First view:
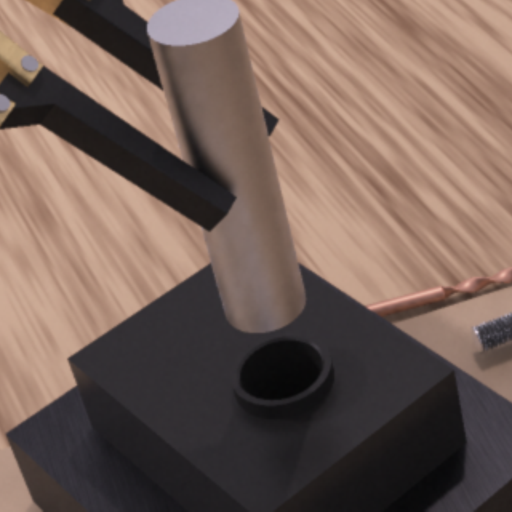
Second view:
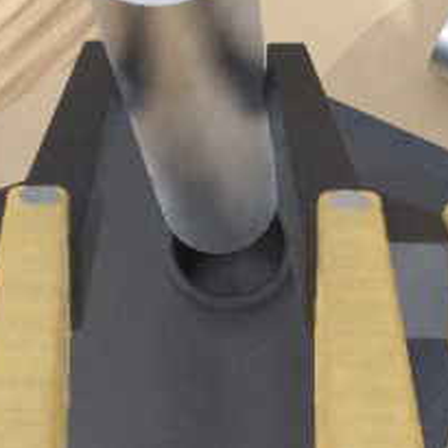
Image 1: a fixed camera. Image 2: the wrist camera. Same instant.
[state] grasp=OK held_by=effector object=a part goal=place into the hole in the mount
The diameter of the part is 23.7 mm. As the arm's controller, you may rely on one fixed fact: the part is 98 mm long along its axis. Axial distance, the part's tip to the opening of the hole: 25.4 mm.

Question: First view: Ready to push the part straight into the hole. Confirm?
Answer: Yes. It's lined up and straight, so slide it straight in.
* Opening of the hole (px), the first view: (280,367)
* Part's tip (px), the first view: (265,304)
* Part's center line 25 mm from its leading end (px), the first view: (248,238)
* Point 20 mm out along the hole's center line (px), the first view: (267,318)
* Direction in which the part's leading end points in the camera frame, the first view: [0.13, 0.80, 0.58]
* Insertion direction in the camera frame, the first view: [0.14, 0.80, 0.58]
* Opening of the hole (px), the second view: (227,237)
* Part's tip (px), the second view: (218,195)
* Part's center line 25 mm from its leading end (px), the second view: (208,147)
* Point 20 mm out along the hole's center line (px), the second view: (221,206)
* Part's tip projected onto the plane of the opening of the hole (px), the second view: (226,236)
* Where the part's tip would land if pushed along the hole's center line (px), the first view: (281,367)

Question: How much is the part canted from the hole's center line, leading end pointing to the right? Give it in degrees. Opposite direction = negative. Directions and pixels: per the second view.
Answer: 0.3

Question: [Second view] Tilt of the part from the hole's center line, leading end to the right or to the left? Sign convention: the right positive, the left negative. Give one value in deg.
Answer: 0.3
